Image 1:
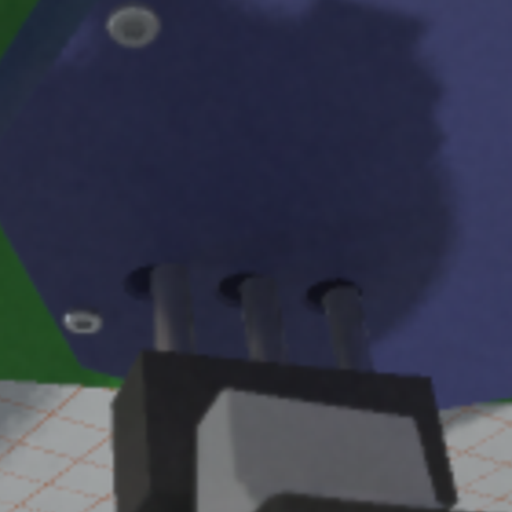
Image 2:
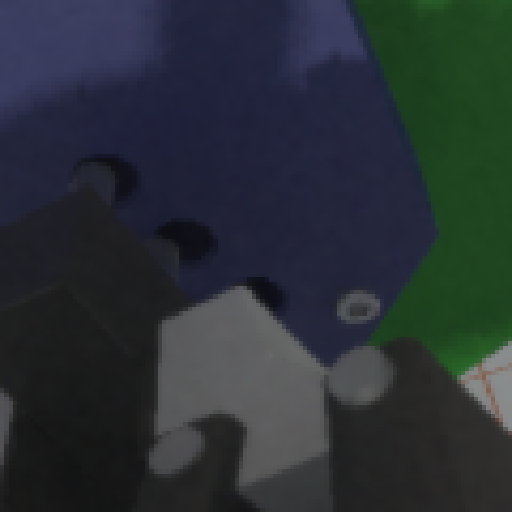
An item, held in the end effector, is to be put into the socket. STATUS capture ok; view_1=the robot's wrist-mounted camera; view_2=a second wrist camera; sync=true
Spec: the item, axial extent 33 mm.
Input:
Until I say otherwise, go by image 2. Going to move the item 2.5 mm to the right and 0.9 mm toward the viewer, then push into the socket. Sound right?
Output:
Not yet. Swing the item's rear end 2 degrees away from the viewer, pivoting on its leading end. Roll it 9 degrees anticlockwise, as seen from its rear end. Then make that move, and push it straight in.
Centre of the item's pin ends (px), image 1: [258, 285]
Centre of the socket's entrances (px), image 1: [244, 290]
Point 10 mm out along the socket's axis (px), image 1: [249, 355]
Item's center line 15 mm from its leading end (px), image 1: [272, 386]
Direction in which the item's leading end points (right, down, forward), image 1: [-0.07, -0.73, 0.68]
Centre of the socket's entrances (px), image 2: [181, 245]
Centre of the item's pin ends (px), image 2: [158, 253]
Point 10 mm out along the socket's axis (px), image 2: [178, 296]
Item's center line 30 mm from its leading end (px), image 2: [134, 419]
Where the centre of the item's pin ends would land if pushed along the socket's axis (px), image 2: [158, 249]
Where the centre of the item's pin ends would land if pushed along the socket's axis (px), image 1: [257, 280]
